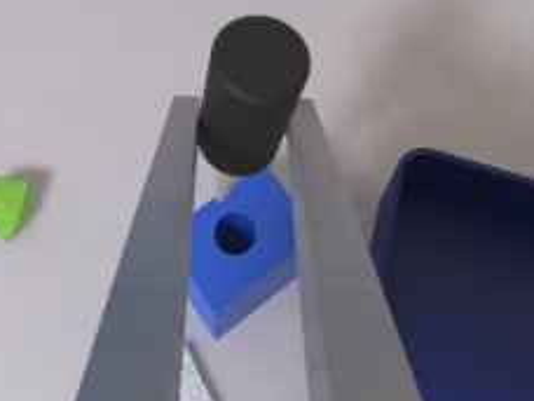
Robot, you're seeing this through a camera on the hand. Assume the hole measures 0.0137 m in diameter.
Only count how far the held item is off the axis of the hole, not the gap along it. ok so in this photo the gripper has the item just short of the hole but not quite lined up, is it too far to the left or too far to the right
too far to the left
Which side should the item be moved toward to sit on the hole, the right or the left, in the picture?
right
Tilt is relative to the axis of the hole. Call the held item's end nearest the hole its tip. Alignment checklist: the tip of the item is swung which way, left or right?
left
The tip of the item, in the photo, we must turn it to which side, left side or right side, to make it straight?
right
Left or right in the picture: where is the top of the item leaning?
Right
